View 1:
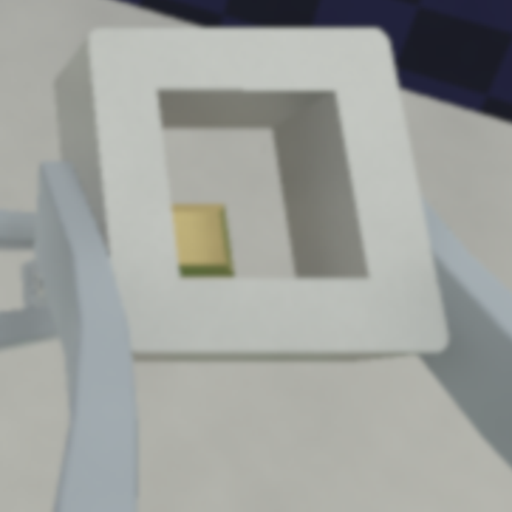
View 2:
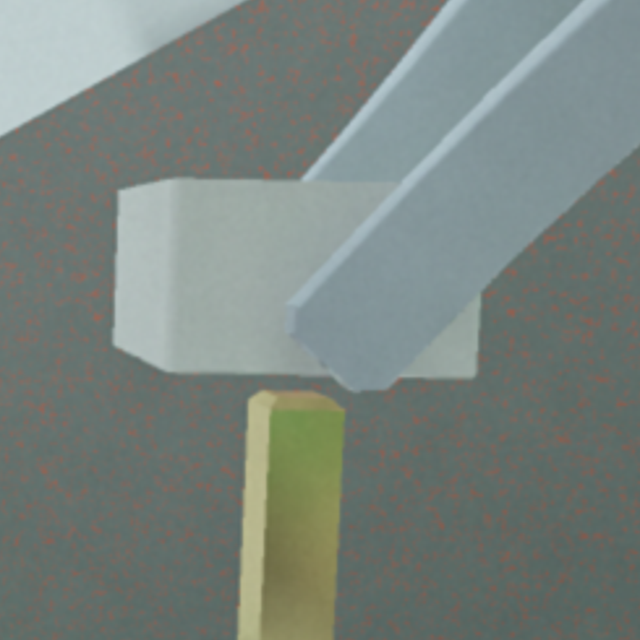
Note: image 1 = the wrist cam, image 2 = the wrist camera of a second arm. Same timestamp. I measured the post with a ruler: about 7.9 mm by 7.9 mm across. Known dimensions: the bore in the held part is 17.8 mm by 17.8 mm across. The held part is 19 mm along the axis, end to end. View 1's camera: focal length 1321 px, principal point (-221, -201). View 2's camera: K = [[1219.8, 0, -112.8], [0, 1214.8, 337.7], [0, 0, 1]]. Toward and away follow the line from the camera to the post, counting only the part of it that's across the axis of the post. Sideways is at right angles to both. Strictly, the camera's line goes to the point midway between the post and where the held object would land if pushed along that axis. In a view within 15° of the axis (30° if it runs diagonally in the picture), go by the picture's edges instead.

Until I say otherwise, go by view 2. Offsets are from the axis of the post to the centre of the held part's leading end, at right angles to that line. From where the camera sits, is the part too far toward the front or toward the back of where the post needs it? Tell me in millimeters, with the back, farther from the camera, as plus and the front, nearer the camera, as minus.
-0.8 mm
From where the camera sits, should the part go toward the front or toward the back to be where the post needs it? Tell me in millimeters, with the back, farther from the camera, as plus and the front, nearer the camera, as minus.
+0.8 mm
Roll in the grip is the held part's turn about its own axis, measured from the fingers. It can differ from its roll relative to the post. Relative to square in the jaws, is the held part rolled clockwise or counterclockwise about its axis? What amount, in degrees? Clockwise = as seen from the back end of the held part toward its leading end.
0.0 deg
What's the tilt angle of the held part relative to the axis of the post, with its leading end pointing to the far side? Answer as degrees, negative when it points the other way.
-0.1
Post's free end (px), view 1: (197, 238)
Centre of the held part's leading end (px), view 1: (203, 210)
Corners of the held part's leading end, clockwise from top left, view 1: (52, 72), (318, 72), (369, 361), (78, 361)
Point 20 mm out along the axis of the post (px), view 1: (255, 211)
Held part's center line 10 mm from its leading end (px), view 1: (232, 196)
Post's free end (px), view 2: (295, 394)
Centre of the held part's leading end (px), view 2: (275, 360)
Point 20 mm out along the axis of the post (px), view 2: (304, 211)
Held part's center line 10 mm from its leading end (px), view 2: (279, 269)
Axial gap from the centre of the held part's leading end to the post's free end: 3.7 mm
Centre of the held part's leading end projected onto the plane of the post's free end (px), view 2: (273, 394)
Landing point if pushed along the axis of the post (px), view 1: (194, 215)
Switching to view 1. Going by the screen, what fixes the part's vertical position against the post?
Bring it lower
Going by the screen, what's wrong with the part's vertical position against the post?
It's high
